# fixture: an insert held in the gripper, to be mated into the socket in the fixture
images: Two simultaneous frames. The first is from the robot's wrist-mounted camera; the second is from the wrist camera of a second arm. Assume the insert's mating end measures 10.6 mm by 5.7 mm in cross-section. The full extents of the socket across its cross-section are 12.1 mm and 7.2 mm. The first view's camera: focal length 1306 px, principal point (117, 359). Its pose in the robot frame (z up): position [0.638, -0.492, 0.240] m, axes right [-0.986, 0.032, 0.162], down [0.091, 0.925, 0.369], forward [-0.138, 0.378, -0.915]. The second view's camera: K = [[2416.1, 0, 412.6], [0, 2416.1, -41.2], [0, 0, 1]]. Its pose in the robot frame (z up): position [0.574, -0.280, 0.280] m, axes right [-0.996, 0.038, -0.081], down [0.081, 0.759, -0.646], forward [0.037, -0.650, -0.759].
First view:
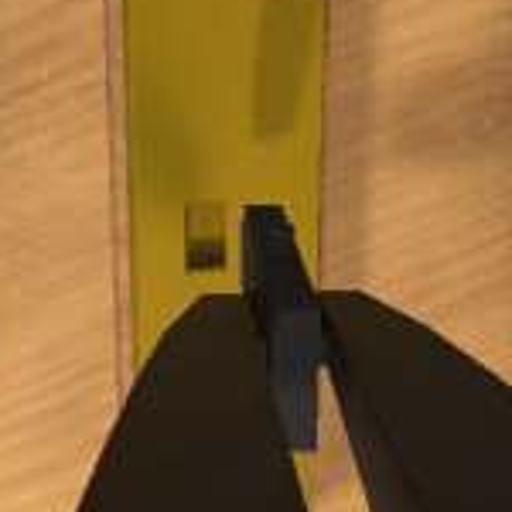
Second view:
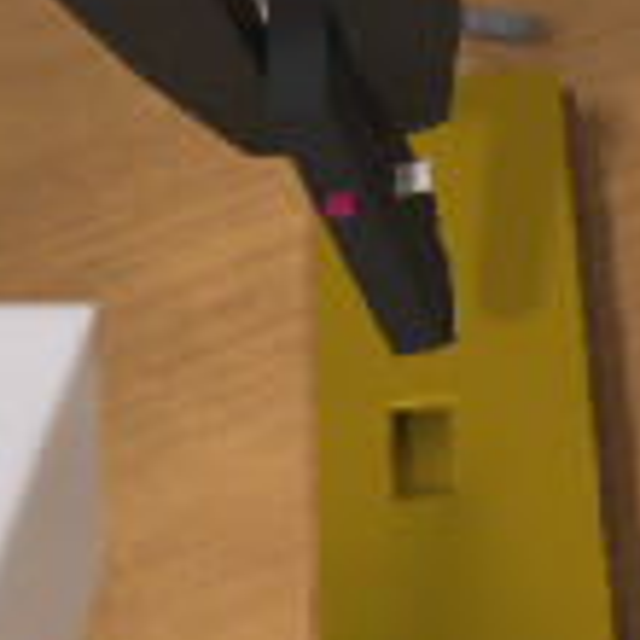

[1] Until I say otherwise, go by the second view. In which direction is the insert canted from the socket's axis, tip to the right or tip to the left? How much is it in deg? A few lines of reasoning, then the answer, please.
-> Tip at (429, 308)
50 mm back along its center line: (303, 47)
If it were straight, that would be at (391, 32)
The difference has a component of 89.1 px to the left
At about 10.25 px/mm, that's 89.1 / 10.25 = 8.7 mm
Its back end leans asin(8.7 / 50) = 10° that way, so its tip points to the right
Answer: Right, 10°
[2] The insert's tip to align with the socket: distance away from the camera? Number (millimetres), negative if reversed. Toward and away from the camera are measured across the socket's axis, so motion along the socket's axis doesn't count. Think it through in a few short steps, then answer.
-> The second view: tip at (429, 308), socket at (422, 447)
The first view: tip at (258, 251), socket at (207, 237)
Let g be the gap along the axis, d the offset away from the second view's camera, and s the offset to the right in the second view
s ≈ 3.2 mm
In the second view it looks 15.2 mm out along the axis: 0.49 g + 0.87 d - 0.01 s = 15.2
In the first view it looks 6.8 mm out along the axis: 0.36 g - 0.8 d + 0.48 s = 6.8
Solving: g = 23.8 mm, d = 4.1 mm
Answer: -4.1
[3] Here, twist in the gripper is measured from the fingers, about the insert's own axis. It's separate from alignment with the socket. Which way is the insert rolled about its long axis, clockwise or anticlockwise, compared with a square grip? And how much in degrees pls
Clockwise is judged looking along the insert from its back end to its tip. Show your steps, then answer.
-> Across its tip, its midline runs from (406, 312) to (453, 304)
Square in the fingers, that would run from (406, 312) to (453, 304)
So it's rolled about 0°
Answer: 0°
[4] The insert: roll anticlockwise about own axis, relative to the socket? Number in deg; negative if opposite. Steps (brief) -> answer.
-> Across its tip, its midline runs from (406, 312) to (453, 304)
Matched to the socket, that would run from (406, 312) to (453, 304)
So it's rolled about 0°
Answer: 0
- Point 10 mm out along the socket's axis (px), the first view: (220, 254)
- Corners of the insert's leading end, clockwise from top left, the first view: (241, 221), (275, 220), (275, 281), (241, 281)
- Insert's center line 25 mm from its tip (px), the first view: (273, 305)
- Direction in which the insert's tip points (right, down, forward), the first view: [0.01, -0.38, 0.92]
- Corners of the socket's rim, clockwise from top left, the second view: (391, 405), (450, 400), (455, 491), (394, 495)
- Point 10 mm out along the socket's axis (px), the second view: (416, 405)
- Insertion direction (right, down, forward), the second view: [0.08, 0.65, 0.76]
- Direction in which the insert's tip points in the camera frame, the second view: [0.25, 0.62, 0.74]
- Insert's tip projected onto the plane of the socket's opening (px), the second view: (444, 413)
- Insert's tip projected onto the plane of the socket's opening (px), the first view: (223, 212)
